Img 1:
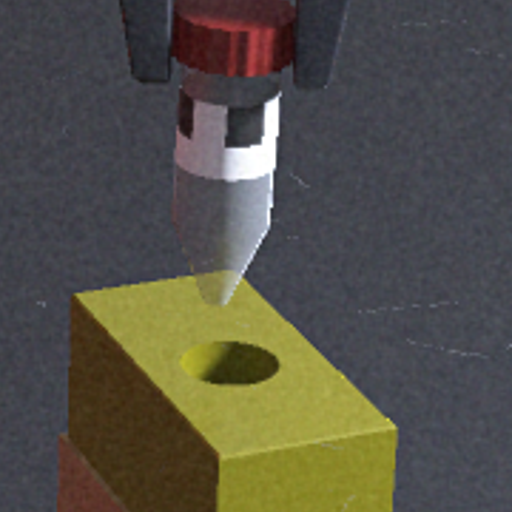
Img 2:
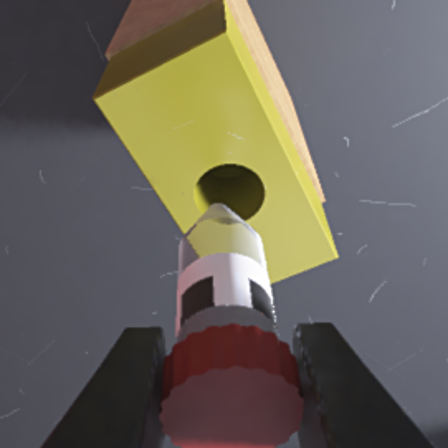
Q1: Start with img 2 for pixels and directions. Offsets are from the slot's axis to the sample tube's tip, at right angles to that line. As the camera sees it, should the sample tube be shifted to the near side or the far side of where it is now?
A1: the far side
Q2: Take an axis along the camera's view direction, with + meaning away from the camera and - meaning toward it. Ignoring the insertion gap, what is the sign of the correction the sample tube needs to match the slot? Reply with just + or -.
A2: +
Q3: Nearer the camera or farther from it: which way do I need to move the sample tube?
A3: Farther from it.
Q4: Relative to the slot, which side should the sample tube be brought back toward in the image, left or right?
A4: Right
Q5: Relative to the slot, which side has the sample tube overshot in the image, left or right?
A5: Left
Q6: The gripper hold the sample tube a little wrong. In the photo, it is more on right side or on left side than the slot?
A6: Left side
